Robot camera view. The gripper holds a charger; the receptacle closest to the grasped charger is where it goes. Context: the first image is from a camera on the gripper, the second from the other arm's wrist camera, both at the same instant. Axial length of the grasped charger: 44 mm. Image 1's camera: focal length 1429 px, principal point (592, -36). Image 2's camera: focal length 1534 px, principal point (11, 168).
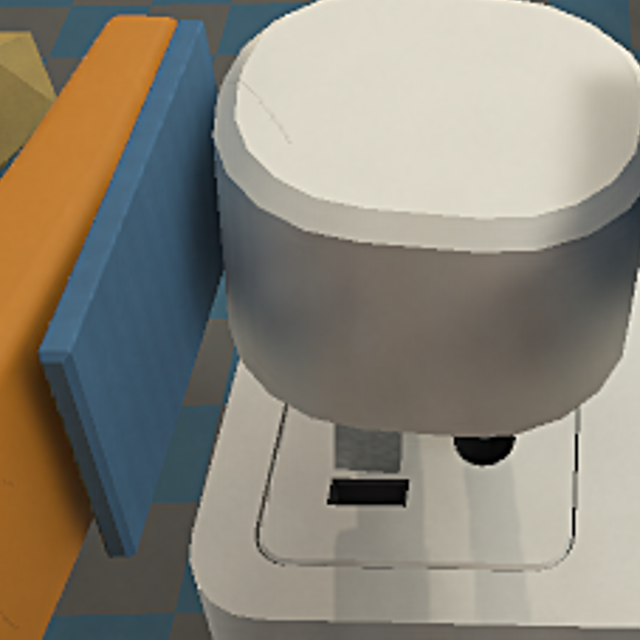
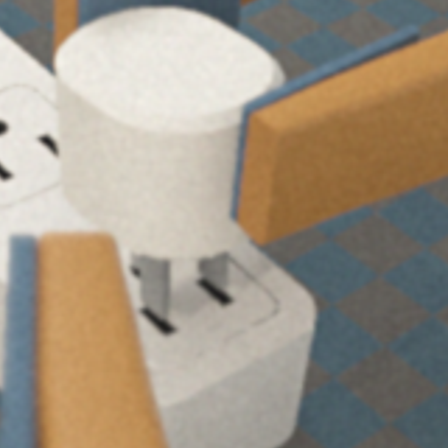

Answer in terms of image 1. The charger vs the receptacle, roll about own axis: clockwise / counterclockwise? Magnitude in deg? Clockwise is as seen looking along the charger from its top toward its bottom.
0°
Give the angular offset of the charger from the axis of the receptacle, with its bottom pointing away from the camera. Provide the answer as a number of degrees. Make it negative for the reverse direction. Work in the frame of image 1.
+1
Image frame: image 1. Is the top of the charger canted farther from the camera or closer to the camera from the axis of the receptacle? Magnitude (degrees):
closer, 1°
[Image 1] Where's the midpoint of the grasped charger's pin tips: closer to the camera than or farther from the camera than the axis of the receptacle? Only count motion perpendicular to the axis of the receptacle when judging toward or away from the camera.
farther
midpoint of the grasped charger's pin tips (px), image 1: (427, 416)
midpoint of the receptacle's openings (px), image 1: (427, 438)
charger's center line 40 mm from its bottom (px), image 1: (441, 132)
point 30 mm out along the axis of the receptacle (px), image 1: (403, 236)
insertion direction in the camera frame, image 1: [0.00, 0.80, 0.60]
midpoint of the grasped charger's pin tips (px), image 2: (164, 280)
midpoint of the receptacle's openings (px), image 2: (167, 288)
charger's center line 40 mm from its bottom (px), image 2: (167, 83)
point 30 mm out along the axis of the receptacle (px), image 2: (181, 154)
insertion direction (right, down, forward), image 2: [-0.01, 0.77, 0.64]
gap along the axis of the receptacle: 2 mm
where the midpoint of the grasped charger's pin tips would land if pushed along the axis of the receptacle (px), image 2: (163, 290)
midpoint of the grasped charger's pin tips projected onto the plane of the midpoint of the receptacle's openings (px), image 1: (429, 430)
